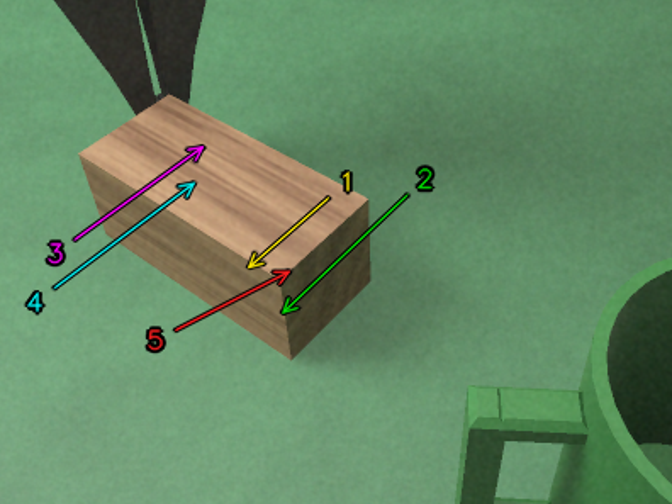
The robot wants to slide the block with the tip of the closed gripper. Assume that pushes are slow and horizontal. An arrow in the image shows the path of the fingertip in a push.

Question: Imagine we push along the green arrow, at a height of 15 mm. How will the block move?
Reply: It slides, and turns clockwise by about 45° (seen from above).
